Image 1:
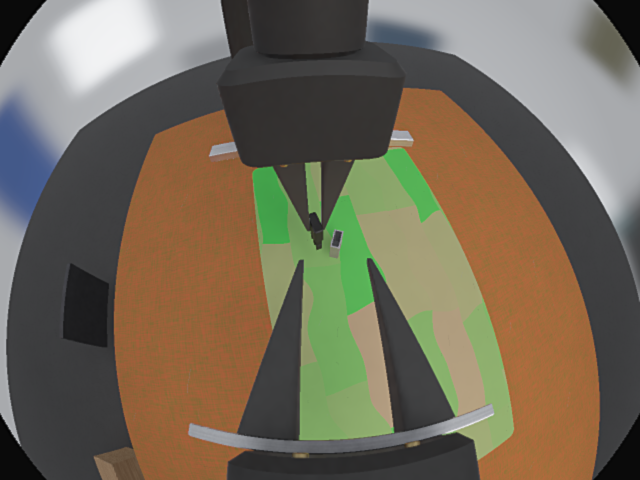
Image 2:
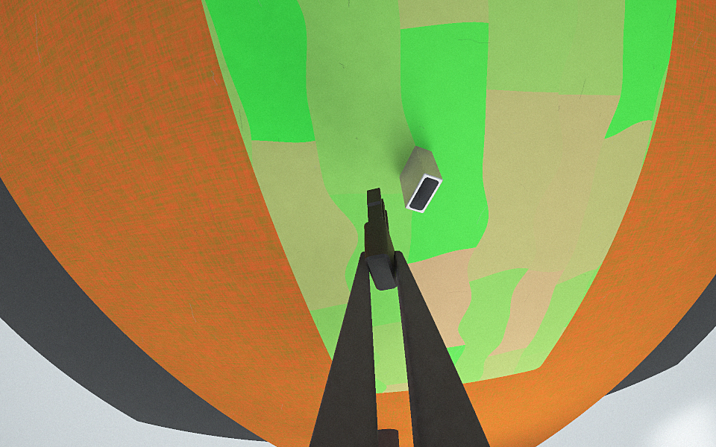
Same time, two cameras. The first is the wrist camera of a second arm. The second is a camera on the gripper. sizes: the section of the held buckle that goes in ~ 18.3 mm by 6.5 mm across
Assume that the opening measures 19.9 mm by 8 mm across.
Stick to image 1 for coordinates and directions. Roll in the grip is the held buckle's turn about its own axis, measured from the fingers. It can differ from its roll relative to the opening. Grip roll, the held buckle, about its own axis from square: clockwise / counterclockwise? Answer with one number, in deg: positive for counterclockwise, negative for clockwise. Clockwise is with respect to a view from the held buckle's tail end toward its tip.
16
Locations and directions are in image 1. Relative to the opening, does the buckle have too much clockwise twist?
No.
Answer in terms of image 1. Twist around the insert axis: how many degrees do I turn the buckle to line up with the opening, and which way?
36°, clockwise
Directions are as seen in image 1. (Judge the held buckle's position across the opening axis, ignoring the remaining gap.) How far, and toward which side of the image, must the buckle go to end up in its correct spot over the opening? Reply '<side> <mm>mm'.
right 22.5mm
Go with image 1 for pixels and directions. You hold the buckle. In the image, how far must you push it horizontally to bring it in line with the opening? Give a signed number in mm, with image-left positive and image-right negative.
-22.5 mm
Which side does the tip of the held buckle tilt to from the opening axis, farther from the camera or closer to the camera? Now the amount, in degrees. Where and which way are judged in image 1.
2° farther
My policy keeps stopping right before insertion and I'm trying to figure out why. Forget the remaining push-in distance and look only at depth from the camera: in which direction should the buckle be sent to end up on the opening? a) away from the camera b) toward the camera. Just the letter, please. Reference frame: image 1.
a
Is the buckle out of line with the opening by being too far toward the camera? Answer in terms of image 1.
Yes
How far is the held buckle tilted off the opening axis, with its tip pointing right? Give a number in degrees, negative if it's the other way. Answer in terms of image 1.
0
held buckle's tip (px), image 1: x=316, y=243
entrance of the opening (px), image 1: x=336, y=238
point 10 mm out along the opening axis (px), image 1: x=337, y=234
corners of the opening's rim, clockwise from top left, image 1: x=335, y=230, x=342, y=231, x=338, y=247, x=331, y=245
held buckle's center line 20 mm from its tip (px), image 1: x=316, y=234
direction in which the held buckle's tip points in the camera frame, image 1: [0.01, 0.43, 0.90]
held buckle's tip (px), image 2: x=377, y=201
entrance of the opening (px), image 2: x=423, y=194
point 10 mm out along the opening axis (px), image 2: x=427, y=206
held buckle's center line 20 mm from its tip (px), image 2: x=379, y=229
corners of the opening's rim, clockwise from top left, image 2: x=425, y=176, x=439, y=181, x=422, y=211, x=408, y=207
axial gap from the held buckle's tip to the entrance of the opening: 1.2 mm
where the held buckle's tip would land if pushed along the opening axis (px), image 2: x=377, y=200
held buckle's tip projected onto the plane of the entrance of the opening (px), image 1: x=316, y=243
